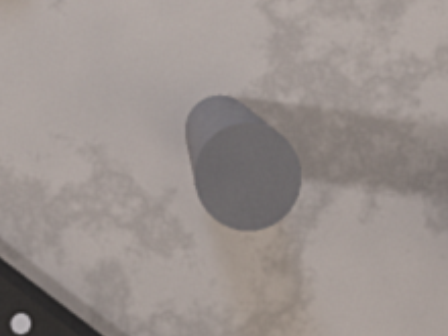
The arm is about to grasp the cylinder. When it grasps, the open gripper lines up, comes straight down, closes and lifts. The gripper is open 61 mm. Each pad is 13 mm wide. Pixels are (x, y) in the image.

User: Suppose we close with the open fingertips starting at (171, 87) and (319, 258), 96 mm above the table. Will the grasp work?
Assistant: Yes
